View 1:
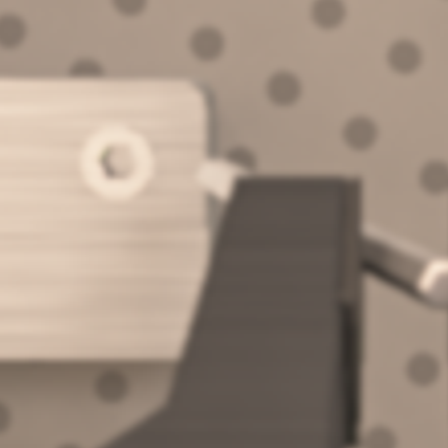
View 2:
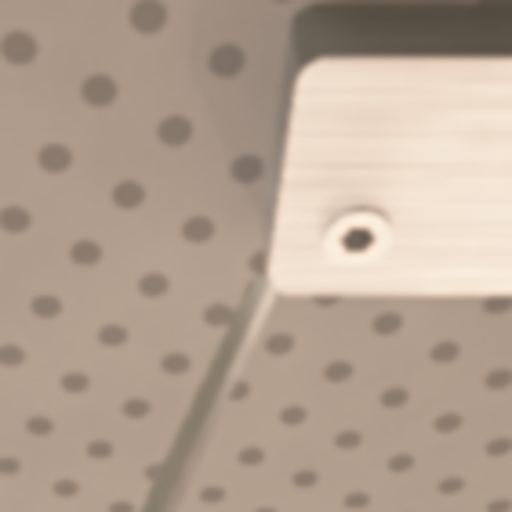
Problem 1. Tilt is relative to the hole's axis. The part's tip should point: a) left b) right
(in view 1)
b
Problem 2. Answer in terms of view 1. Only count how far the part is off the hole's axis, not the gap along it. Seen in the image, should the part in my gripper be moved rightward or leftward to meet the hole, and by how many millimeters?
Leftward, 12 mm
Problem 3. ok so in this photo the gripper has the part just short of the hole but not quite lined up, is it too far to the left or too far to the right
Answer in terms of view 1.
too far to the right
